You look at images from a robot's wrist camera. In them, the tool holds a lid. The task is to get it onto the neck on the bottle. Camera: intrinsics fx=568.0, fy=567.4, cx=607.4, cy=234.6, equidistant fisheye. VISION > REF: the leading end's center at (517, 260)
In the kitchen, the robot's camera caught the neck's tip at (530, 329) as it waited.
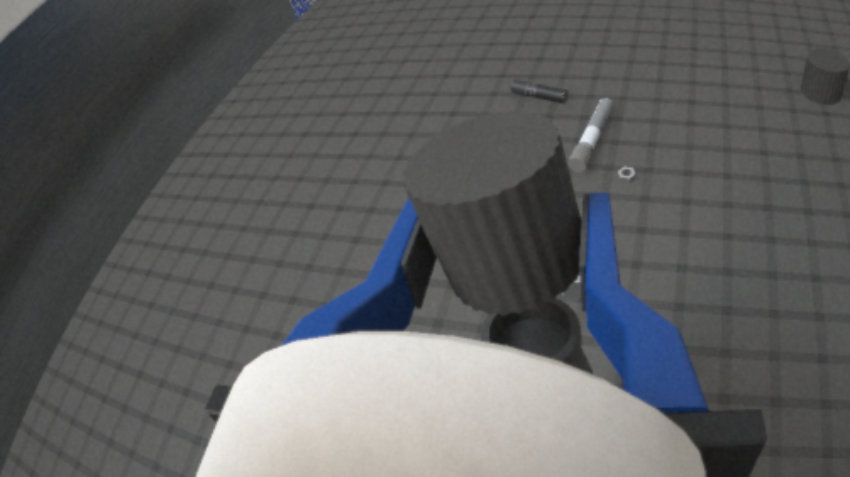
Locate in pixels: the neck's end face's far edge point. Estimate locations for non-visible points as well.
(524, 294)
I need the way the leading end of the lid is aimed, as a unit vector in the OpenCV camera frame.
[0.16, 0.74, 0.65]
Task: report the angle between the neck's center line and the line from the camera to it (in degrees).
40°
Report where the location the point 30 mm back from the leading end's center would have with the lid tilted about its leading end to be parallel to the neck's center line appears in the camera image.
(503, 151)
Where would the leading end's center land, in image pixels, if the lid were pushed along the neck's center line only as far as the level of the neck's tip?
(529, 338)
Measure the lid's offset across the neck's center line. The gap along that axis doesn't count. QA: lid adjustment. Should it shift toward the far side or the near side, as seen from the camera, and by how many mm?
Far side, 3.3 mm
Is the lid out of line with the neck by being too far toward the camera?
Yes
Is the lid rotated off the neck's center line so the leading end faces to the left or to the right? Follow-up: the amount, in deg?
right, 9°
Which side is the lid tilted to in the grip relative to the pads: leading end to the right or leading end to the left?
right
